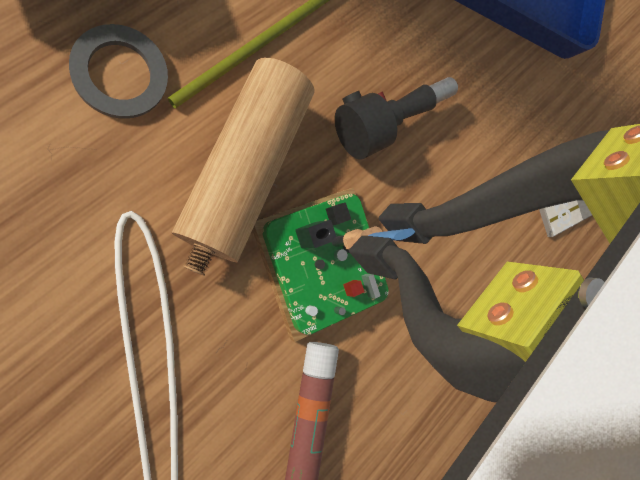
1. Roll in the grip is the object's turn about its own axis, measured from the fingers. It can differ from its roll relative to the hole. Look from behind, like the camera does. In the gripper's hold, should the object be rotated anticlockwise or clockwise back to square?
It should be rotated anticlockwise by 26 degrees.
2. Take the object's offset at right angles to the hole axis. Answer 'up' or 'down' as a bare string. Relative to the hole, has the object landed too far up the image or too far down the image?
down
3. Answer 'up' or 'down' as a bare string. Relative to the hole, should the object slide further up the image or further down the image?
up
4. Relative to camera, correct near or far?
Near
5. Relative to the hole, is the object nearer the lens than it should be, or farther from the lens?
Farther
